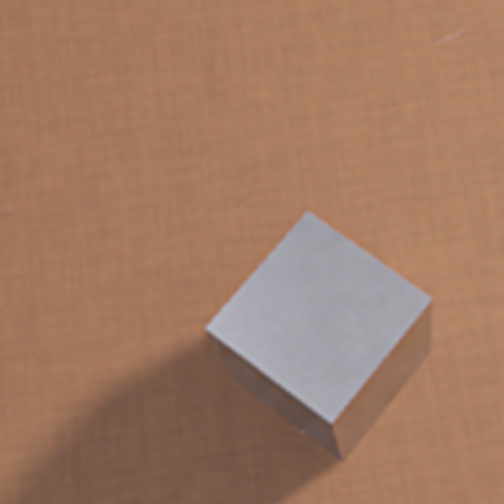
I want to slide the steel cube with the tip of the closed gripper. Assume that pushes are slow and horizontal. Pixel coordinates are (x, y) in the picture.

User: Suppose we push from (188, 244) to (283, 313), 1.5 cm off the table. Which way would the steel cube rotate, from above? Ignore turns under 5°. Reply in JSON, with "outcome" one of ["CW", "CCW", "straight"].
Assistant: {"outcome": "straight"}

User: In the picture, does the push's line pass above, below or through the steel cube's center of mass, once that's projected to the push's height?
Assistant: Through it

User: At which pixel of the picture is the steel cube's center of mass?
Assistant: (326, 340)

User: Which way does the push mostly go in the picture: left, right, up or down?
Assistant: right
